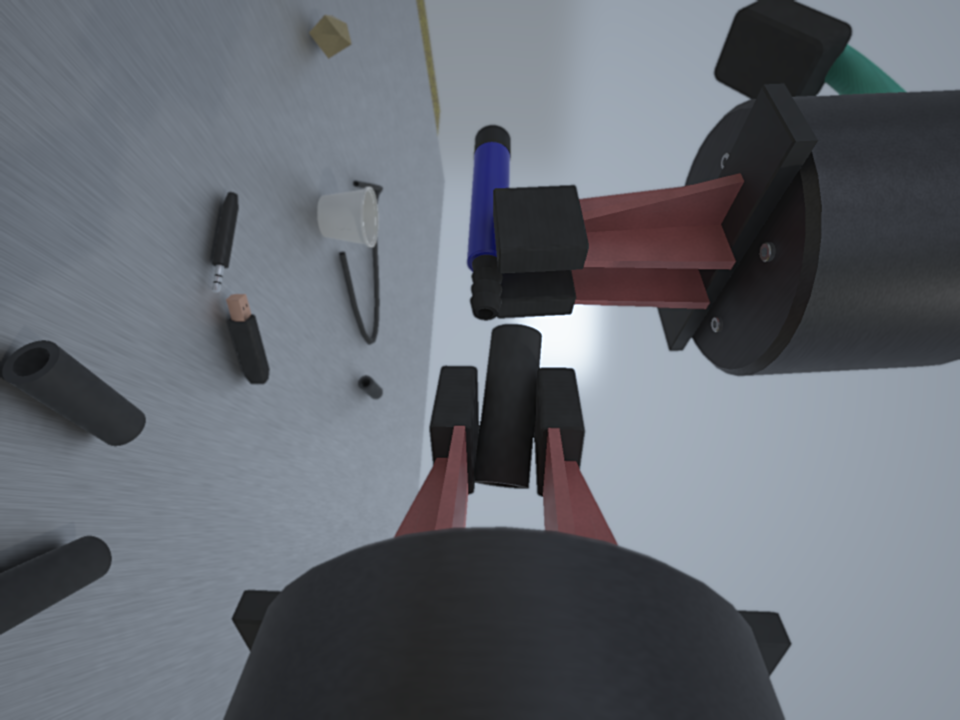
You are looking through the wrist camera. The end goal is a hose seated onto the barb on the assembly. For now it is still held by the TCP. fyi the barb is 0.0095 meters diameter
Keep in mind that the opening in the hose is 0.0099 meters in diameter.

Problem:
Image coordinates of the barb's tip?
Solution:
(485, 313)
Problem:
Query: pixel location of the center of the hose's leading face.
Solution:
(517, 333)
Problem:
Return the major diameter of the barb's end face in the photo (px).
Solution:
26
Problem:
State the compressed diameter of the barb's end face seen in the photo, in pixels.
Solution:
15
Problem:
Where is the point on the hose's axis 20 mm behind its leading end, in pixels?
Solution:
(510, 398)
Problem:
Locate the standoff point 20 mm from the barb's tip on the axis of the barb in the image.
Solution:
(482, 374)
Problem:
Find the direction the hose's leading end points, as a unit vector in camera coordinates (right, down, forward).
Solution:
[0.12, -0.94, 0.31]
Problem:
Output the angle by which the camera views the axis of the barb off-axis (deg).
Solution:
55
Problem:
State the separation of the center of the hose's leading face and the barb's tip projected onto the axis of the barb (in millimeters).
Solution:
2
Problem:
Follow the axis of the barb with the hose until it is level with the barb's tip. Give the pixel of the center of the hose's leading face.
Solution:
(517, 326)
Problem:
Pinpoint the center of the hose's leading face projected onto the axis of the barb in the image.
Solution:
(484, 320)
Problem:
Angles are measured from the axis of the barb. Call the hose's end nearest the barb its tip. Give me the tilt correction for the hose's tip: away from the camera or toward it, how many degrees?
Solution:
Away from the camera, 12°
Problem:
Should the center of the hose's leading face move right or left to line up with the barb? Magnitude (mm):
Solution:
9 mm left
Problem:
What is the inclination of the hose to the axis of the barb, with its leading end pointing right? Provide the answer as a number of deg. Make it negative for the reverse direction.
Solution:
5
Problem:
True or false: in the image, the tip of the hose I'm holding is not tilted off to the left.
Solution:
True
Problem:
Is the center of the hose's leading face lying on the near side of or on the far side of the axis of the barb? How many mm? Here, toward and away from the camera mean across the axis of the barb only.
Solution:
6 mm to the far side
